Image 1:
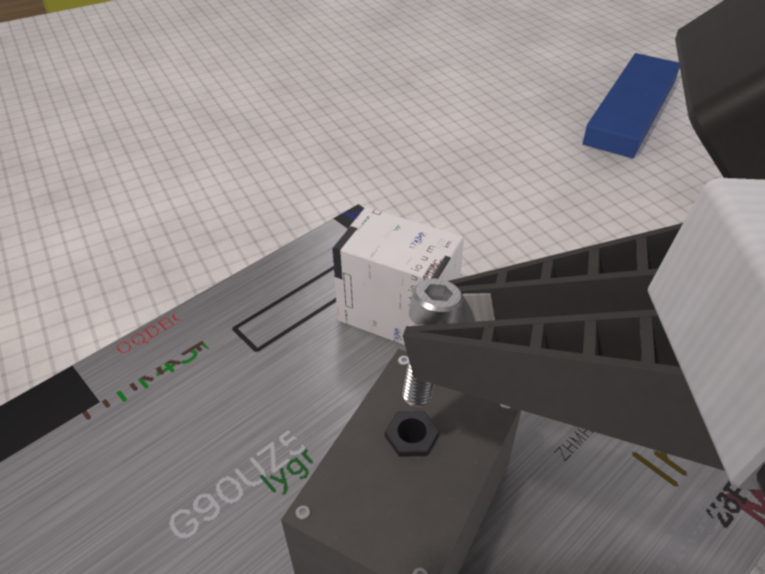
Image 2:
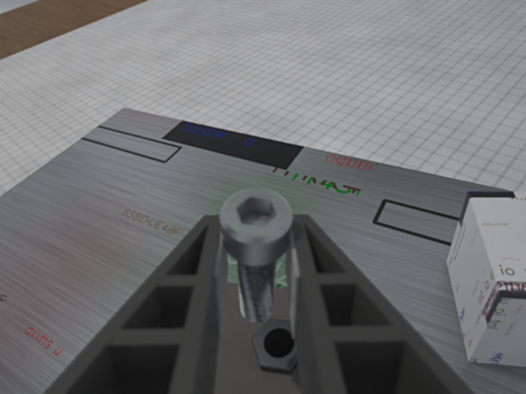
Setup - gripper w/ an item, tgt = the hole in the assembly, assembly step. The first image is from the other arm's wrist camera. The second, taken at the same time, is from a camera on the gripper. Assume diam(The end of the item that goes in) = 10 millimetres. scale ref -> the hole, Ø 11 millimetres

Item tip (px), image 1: (416, 396)
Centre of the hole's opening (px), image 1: (412, 430)
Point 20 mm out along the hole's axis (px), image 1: (413, 398)
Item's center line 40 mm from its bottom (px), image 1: (435, 306)
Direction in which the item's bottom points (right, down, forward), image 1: [-0.11, 0.78, 0.61]
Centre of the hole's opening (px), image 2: (278, 342)
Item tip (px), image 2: (257, 308)
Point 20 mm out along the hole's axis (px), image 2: (271, 313)
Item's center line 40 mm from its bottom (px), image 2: (256, 227)
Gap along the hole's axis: 2.68 cm
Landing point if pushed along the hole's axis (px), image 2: (268, 348)
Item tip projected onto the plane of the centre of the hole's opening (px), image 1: (414, 439)
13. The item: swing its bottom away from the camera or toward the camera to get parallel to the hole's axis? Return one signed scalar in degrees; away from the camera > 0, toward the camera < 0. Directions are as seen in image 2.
-6.6
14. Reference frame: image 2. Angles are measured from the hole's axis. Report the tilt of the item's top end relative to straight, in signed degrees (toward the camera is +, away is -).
+6.6°
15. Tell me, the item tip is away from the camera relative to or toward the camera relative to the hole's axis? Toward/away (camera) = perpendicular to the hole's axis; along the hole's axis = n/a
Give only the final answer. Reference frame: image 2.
Toward
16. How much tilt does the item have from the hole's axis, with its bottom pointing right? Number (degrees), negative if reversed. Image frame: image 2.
-7.3
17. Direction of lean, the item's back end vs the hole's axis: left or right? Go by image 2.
Right
